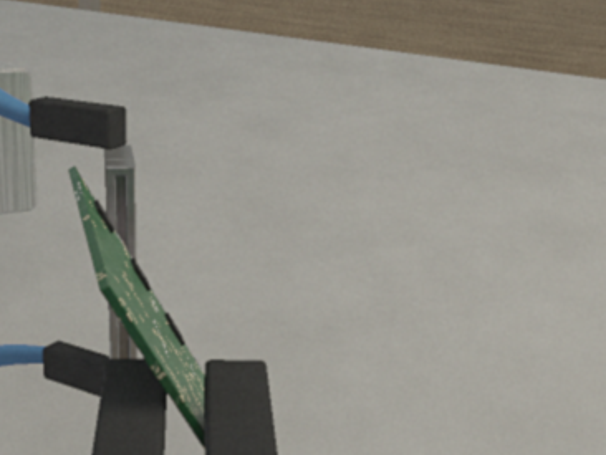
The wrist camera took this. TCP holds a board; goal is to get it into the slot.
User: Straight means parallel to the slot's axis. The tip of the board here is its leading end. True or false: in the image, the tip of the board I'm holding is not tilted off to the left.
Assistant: False

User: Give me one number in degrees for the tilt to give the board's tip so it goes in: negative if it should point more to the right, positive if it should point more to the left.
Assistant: -5°

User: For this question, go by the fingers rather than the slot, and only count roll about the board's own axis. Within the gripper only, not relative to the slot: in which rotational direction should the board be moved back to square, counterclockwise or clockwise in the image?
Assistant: Clockwise

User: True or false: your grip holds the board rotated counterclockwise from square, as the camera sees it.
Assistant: True

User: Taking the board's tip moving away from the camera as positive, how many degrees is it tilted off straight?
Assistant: -2°

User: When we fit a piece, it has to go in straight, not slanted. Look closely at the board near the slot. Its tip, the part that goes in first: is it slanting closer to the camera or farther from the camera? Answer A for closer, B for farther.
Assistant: A

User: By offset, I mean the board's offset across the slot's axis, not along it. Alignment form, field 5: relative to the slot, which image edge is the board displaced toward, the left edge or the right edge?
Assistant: Right edge

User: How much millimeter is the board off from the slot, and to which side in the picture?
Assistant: 4 mm to the right

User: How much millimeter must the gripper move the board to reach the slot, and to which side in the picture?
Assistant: 4 mm to the left

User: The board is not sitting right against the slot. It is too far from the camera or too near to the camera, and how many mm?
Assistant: Too near to the camera, by 12 mm.

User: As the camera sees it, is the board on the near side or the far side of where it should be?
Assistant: the near side

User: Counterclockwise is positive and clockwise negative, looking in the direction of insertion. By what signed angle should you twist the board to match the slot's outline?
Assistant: -29°

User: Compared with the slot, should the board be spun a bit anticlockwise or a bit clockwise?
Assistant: clockwise

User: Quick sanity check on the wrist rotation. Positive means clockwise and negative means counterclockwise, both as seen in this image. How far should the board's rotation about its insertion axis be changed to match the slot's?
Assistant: 29°
